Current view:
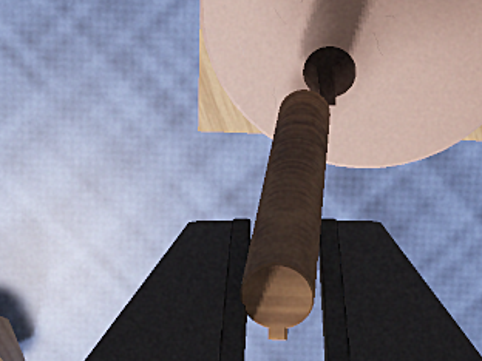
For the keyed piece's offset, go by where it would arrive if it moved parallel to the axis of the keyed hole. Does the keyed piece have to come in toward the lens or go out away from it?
in
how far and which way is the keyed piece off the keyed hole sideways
5.0 mm left
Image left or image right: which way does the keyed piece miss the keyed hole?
Image left
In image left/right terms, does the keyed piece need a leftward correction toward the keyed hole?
No
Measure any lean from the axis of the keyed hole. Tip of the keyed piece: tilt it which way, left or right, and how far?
4.3° to the left
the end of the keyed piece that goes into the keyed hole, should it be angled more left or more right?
left
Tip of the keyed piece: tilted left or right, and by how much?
Right by 4.3°
